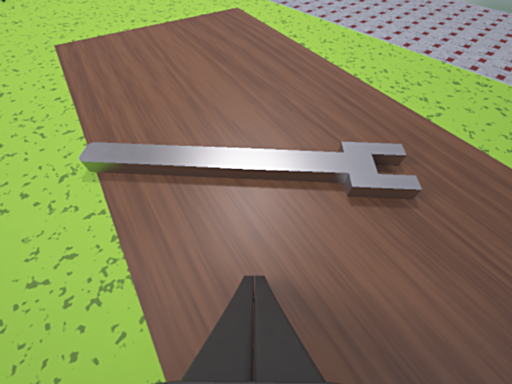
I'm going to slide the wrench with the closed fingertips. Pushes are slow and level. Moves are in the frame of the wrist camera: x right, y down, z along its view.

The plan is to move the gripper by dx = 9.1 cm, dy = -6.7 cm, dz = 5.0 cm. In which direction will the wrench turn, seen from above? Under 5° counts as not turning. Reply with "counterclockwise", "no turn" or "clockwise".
counterclockwise

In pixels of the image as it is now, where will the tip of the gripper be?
(385, 156)

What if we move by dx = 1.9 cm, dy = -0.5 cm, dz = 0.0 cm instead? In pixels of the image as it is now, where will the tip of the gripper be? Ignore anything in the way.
(293, 267)

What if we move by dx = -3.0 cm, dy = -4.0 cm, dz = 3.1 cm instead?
(206, 195)
